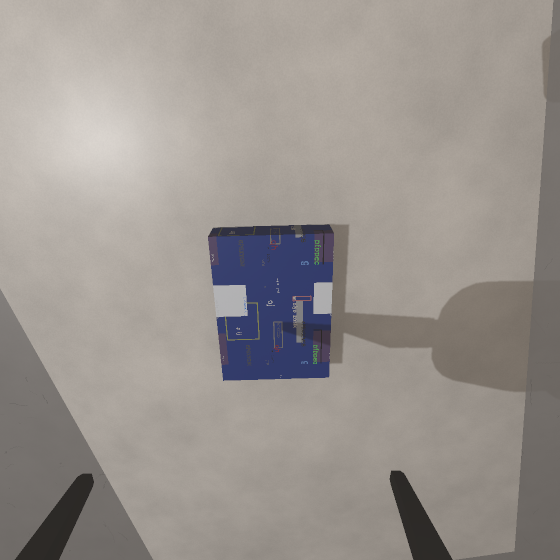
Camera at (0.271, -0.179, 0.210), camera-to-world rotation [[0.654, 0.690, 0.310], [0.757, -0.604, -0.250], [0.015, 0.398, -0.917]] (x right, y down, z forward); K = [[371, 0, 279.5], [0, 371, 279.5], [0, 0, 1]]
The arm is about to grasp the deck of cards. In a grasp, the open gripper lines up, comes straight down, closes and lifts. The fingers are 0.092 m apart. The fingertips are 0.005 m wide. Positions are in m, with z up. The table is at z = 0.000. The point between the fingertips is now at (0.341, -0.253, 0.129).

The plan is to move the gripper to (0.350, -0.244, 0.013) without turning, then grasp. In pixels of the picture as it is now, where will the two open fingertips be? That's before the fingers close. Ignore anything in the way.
(200, 306) and (355, 305)

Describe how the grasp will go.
It's held firmly, and lifts cleanly.
